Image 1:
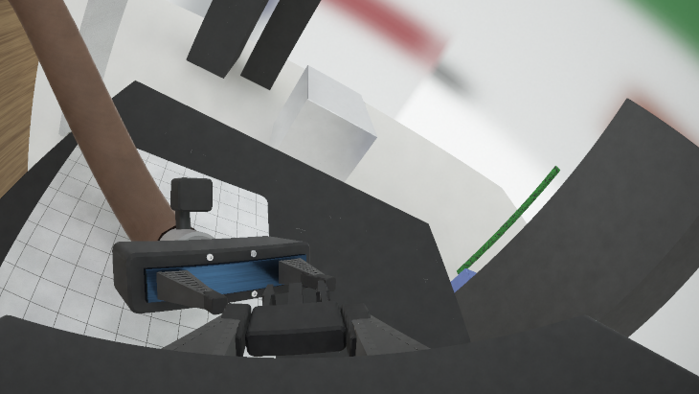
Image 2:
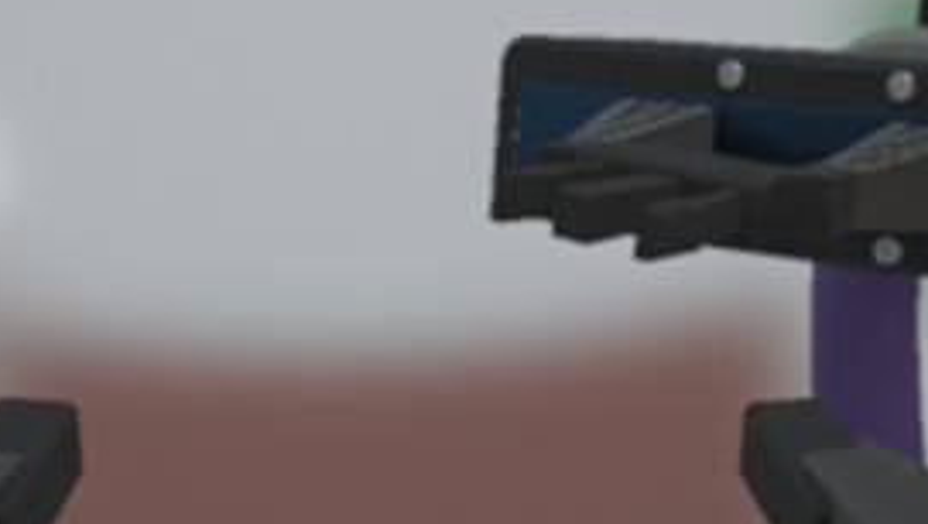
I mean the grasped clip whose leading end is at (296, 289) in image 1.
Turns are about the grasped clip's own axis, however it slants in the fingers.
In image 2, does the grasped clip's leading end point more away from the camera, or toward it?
toward
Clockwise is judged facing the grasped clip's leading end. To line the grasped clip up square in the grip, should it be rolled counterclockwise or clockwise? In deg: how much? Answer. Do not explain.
counterclockwise, 4.5 degrees
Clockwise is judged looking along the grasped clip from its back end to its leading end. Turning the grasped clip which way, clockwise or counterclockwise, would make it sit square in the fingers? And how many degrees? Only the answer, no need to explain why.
clockwise, 4.5 degrees
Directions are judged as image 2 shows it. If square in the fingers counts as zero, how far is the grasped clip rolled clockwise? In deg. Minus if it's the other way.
4.5
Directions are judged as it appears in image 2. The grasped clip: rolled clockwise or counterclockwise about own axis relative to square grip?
clockwise
